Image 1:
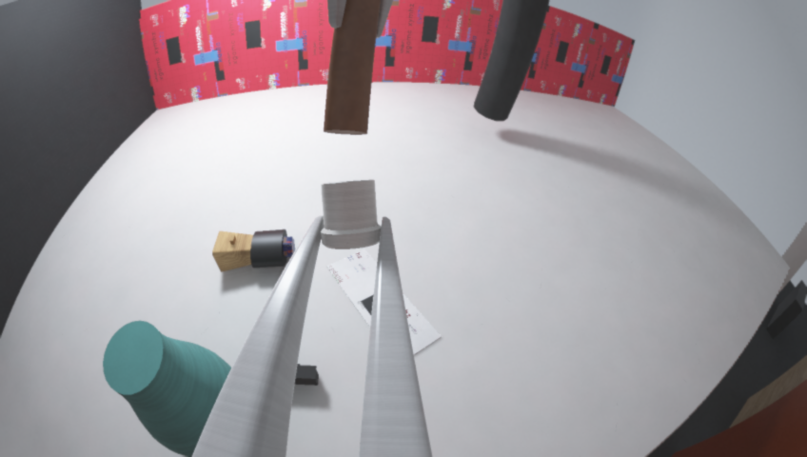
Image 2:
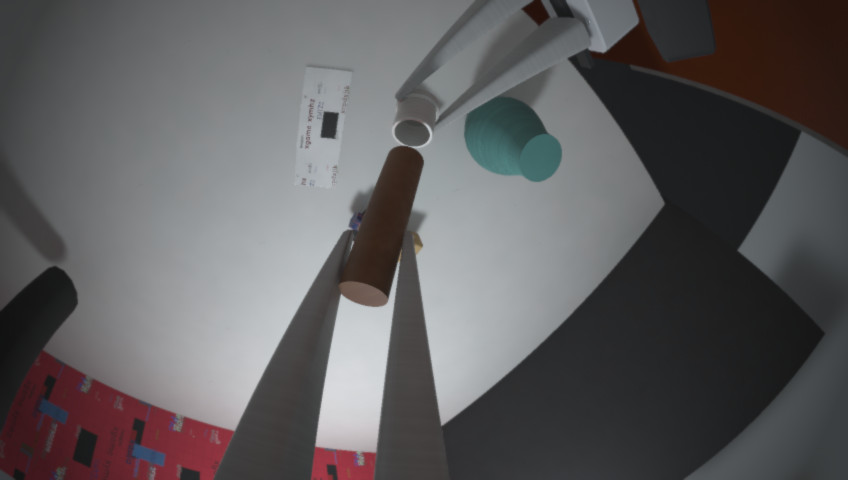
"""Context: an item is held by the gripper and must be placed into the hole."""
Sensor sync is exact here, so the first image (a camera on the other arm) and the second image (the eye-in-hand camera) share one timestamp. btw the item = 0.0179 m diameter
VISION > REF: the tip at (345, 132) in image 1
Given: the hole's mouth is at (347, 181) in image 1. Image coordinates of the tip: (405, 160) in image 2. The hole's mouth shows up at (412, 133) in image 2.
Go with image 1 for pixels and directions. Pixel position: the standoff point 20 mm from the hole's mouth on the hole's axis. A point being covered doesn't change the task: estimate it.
(345, 131)
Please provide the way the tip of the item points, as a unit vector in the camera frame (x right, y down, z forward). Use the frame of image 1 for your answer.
[-0.07, 0.98, 0.19]
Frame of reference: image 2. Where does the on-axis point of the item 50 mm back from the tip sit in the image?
(378, 244)
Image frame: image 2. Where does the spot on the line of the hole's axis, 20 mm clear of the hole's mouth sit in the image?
(405, 161)
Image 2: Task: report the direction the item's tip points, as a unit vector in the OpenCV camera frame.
[0.17, -0.78, 0.60]
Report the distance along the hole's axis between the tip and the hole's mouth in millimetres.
19.4 mm
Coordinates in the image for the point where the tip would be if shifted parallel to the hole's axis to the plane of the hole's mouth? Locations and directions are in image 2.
(411, 133)
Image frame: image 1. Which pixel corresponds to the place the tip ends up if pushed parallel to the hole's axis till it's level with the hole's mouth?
(347, 181)
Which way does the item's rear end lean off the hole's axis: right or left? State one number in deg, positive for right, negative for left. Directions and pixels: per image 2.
-4
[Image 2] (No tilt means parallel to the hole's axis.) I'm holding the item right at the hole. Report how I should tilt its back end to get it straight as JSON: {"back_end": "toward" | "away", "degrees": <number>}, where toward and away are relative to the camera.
{"back_end": "away", "degrees": 6}
